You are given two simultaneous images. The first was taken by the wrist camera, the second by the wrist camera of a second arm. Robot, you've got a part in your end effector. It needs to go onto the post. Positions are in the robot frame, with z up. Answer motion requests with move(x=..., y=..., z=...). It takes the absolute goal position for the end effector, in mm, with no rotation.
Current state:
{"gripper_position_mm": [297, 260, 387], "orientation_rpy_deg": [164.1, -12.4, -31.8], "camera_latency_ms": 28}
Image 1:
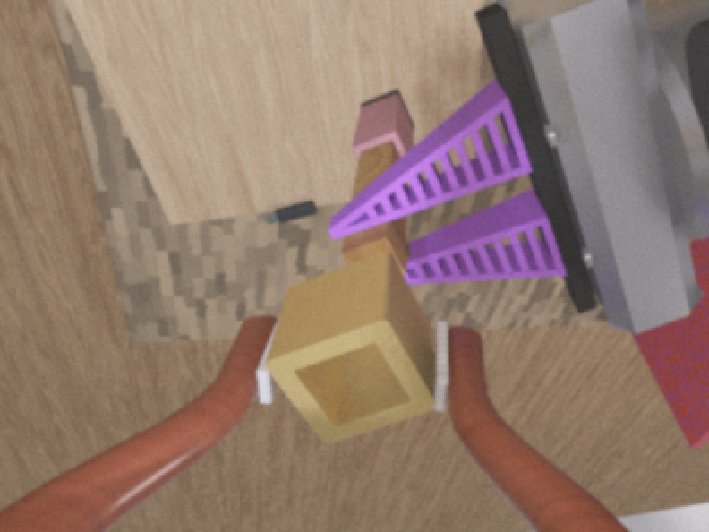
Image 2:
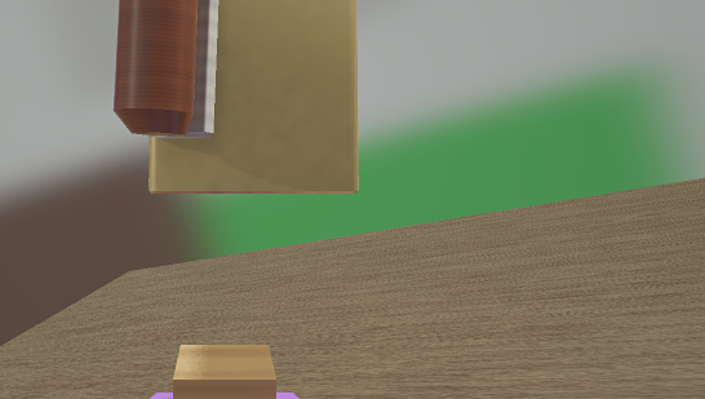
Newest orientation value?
[164.1, -12.4, -31.8]
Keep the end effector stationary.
move(x=297, y=260, z=387)
